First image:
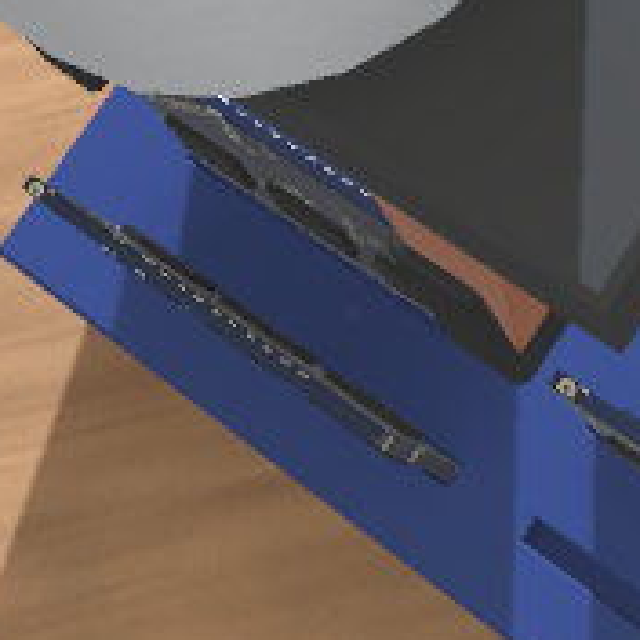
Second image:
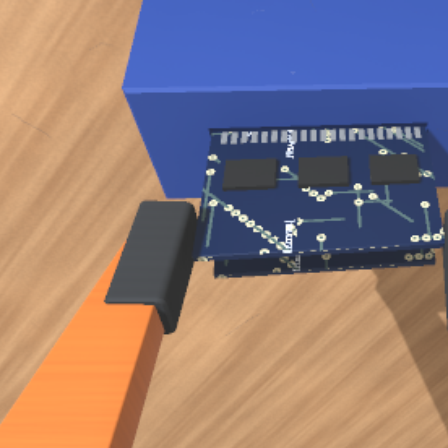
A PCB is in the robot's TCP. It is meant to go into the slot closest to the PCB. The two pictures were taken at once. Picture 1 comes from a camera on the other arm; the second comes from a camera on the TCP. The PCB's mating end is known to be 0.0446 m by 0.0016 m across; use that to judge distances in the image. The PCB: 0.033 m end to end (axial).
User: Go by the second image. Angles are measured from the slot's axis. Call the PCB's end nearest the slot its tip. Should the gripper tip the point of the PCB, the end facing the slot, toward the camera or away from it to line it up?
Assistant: Toward the camera

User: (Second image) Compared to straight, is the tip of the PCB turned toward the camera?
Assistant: No

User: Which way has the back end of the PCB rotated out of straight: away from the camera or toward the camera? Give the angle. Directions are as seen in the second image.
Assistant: Toward the camera, 6°
